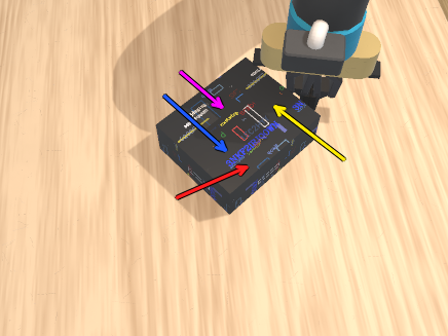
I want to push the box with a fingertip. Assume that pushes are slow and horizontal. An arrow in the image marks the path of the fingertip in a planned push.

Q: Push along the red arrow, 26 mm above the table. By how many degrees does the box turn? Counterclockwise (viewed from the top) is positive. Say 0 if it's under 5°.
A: 27
